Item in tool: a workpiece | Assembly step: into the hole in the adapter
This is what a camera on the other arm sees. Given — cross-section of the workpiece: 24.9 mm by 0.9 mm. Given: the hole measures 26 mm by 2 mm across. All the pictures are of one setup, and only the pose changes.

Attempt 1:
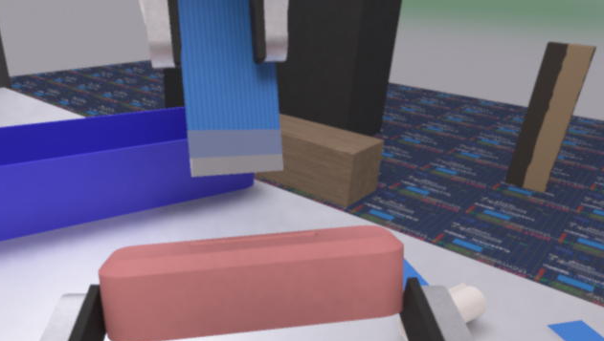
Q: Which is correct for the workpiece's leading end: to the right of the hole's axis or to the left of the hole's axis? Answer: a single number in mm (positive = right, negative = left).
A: -2.0
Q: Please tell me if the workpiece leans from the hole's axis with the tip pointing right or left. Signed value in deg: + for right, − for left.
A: 0.6
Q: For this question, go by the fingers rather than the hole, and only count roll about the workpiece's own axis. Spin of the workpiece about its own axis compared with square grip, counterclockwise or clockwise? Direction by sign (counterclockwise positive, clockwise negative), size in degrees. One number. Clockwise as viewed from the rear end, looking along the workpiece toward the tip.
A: 28.5
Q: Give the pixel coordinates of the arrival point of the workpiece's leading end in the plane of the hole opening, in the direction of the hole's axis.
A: (243, 224)

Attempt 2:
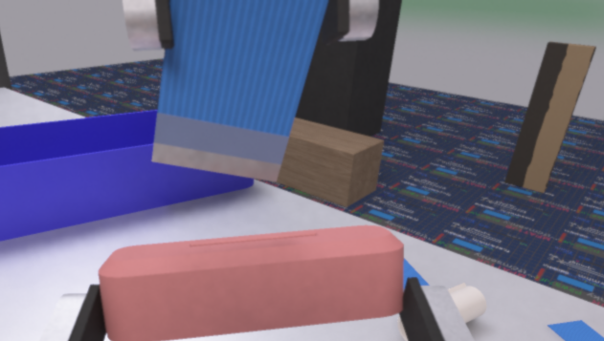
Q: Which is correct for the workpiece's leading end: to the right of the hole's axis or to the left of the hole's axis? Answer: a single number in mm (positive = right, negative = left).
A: -6.8
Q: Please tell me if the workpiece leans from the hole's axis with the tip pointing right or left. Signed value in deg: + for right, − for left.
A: -15.1
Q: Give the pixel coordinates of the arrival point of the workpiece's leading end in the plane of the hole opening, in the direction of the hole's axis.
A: (221, 242)

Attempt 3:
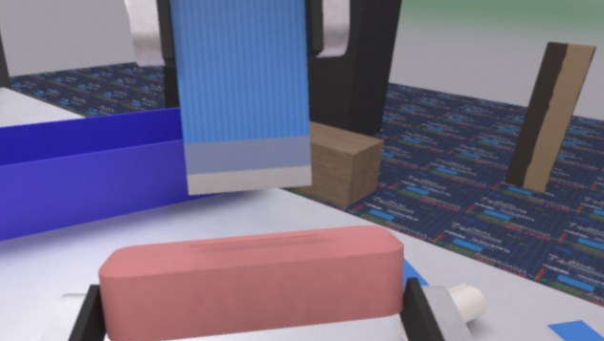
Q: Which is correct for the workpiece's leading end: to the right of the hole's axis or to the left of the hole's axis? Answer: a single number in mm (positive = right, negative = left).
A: 0.0
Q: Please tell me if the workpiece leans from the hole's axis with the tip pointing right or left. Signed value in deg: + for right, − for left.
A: 0.0
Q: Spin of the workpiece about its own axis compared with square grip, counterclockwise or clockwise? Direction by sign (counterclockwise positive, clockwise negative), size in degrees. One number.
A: 0.0
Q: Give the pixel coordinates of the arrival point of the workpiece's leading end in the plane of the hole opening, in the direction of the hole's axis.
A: (254, 239)

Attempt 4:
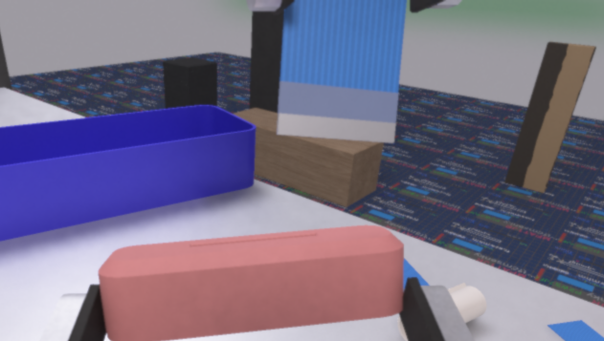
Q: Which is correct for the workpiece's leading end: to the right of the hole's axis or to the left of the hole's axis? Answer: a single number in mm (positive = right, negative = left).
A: 17.7
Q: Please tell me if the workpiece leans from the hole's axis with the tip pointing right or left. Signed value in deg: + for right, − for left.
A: -6.5
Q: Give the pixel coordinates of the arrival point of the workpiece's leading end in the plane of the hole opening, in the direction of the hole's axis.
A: (339, 232)
